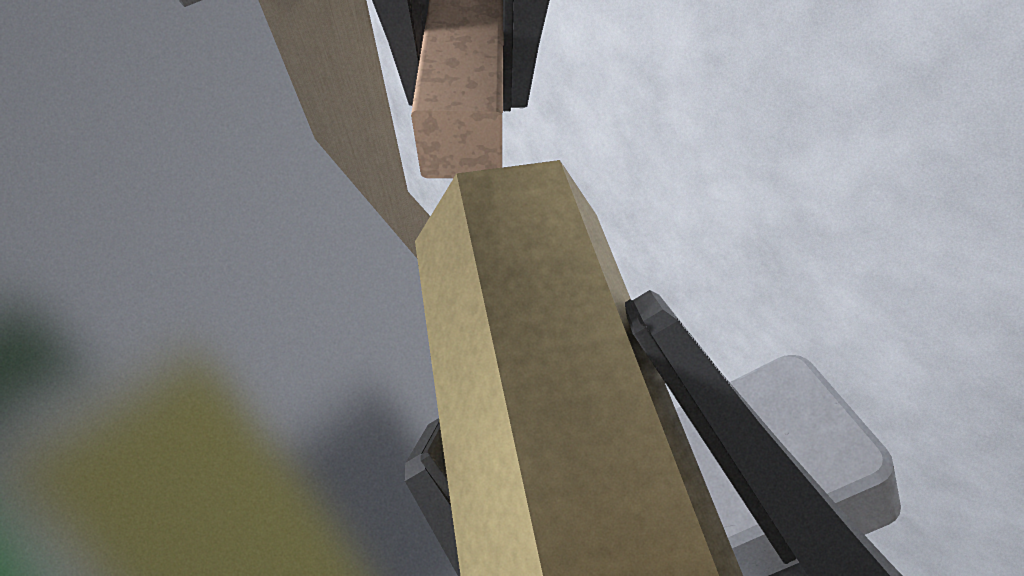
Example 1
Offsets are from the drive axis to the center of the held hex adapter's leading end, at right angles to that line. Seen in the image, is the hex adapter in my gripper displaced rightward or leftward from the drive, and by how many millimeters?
Rightward, 6 mm
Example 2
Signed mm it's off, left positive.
-6 mm
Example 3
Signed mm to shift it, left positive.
6 mm
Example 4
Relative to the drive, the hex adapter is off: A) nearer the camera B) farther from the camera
B
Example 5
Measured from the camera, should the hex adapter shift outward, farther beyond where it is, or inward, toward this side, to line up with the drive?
Inward
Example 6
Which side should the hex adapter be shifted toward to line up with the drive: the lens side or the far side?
the lens side
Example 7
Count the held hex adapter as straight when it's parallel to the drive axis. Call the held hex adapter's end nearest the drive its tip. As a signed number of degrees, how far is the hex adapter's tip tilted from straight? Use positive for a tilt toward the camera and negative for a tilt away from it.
-2°
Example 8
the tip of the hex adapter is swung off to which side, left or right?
left
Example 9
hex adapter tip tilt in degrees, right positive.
-11
